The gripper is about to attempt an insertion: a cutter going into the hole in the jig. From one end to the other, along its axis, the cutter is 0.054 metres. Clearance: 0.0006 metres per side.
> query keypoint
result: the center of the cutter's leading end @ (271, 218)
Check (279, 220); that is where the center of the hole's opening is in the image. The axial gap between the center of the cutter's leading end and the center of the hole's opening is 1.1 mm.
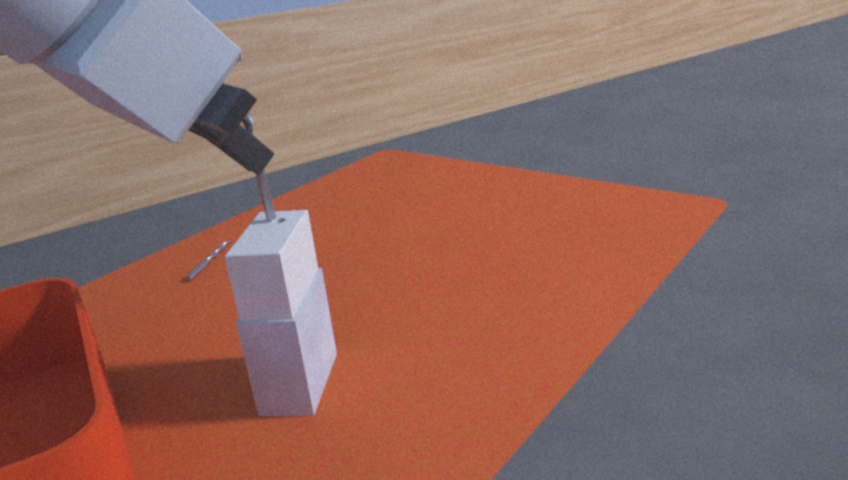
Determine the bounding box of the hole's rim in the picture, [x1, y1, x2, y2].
[272, 218, 285, 223]

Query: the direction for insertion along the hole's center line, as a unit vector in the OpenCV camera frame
[0.09, 0.90, 0.42]

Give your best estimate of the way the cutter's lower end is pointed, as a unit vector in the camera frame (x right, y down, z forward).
[0.12, 0.89, 0.44]

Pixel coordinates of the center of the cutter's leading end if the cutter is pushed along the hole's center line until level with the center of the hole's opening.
(271, 220)

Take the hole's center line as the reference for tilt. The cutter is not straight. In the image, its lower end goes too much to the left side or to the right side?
right

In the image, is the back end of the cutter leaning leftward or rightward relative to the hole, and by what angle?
Leftward, 2°

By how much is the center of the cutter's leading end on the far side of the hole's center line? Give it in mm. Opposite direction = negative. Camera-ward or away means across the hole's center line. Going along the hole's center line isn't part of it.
1.3

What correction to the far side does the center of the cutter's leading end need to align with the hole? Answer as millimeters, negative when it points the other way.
-1.3

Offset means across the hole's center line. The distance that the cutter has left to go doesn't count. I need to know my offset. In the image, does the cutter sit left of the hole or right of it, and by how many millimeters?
Left of it, 3.1 mm

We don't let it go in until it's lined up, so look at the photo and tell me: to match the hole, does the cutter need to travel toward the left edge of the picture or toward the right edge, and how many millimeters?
Toward the right edge, 3.1 mm
